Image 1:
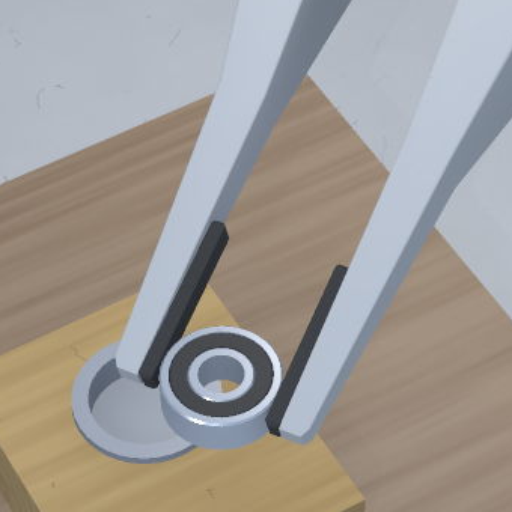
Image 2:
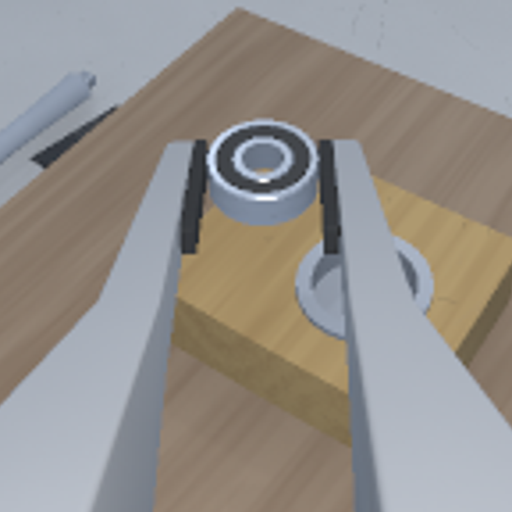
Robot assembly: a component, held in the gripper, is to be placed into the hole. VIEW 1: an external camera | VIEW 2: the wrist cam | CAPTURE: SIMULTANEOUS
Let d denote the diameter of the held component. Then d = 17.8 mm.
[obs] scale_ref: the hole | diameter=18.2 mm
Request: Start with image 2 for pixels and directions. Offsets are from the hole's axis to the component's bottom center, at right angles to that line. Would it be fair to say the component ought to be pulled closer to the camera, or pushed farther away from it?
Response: pulled
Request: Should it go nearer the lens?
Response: Yes
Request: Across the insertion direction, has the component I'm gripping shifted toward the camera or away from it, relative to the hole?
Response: It has shifted away from the camera.
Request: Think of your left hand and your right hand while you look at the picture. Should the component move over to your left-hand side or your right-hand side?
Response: It should move over to the right-hand side.
